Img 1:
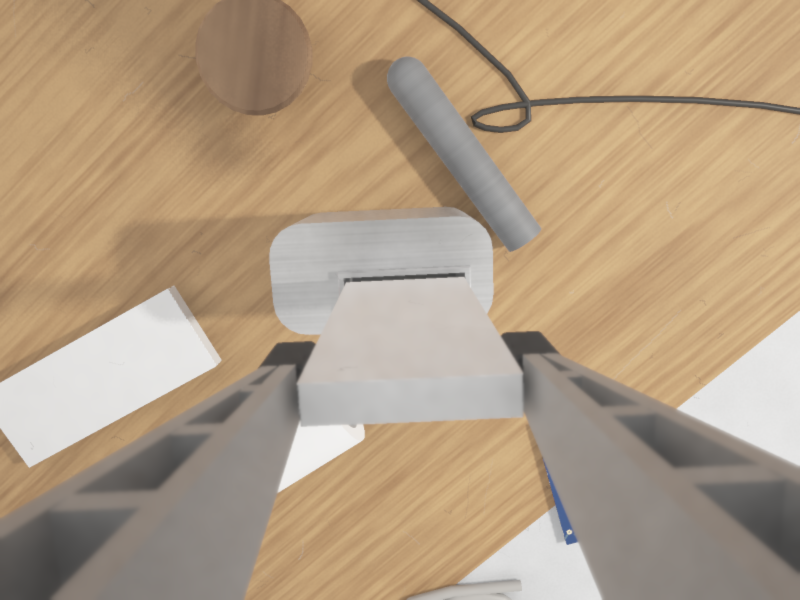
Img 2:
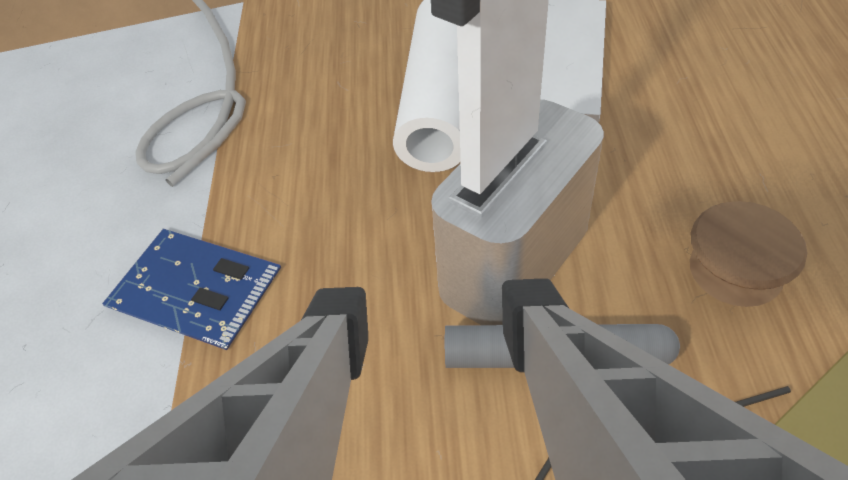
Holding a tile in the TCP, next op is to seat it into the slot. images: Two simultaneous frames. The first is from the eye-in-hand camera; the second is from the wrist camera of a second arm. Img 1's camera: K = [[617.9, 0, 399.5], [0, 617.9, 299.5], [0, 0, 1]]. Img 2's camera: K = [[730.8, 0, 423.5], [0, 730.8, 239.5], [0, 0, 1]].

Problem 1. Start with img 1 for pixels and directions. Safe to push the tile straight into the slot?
Yes. It's lined up and straight, so guide it straight in.
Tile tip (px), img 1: [405, 291]
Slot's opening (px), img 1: [404, 290]
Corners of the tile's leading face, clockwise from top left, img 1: [346, 282], [464, 276], [464, 300], [347, 306]
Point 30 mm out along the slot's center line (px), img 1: [405, 314]
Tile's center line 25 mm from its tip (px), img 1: [406, 311]
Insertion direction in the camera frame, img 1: [0.00, -0.21, 0.98]
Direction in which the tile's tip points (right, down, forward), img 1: [0.00, -0.20, 0.98]
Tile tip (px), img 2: [500, 157]
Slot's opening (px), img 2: [499, 167]
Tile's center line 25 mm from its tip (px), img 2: [502, 92]
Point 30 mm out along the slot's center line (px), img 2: [501, 90]
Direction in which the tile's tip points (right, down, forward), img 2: [0.06, 0.63, 0.77]
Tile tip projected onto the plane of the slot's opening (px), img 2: [500, 168]
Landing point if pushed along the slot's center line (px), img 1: [405, 288]
